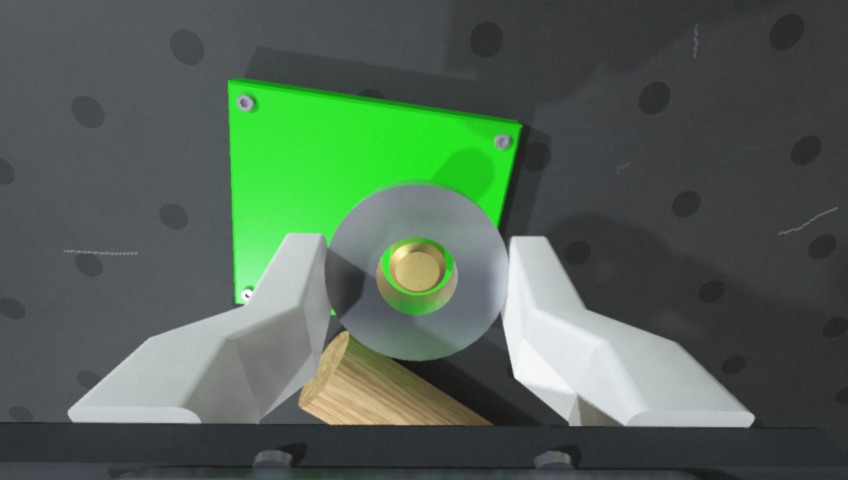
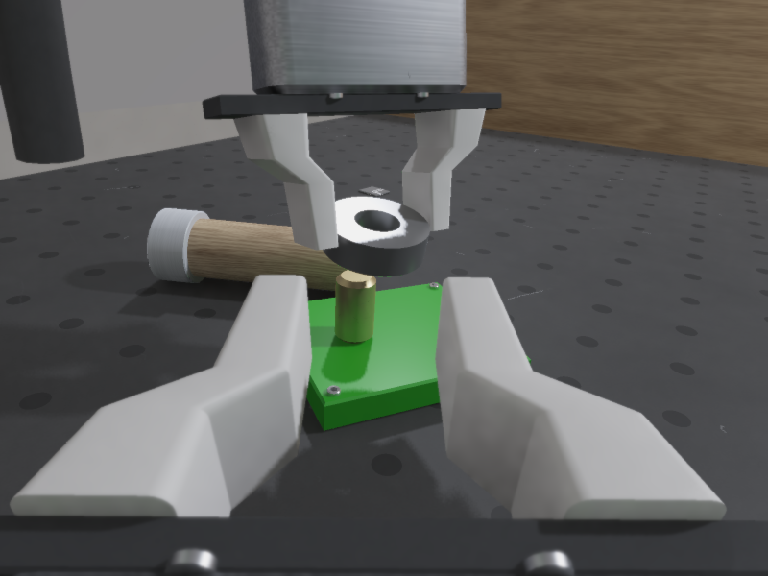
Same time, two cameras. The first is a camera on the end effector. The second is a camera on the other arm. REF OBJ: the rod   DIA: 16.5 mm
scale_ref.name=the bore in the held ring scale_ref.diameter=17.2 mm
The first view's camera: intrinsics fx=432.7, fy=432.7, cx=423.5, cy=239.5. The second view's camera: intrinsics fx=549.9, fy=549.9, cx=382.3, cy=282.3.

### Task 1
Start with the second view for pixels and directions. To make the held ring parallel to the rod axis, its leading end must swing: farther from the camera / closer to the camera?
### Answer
Closer
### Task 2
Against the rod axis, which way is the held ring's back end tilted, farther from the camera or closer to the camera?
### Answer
Closer
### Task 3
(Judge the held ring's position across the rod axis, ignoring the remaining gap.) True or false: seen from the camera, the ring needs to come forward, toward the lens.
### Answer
False
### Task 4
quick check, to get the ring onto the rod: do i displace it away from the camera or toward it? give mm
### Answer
away from the camera, 9.7 mm
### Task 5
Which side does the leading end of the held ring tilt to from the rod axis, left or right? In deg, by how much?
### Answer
Left, 6°
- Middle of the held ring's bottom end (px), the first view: (417, 261)
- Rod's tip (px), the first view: (417, 271)
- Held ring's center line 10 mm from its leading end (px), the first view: (417, 274)
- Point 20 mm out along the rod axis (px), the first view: (417, 311)
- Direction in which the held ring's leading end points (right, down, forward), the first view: [0.00, -0.24, 0.97]
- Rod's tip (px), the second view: (356, 275)
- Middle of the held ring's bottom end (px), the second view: (372, 248)
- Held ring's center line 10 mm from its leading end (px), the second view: (376, 225)
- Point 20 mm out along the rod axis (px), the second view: (358, 228)
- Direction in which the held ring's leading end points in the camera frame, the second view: [-0.16, 0.82, 0.54]
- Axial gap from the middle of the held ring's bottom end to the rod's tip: 15.8 mm
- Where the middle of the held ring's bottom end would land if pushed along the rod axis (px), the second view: (370, 286)
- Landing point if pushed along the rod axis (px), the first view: (417, 234)
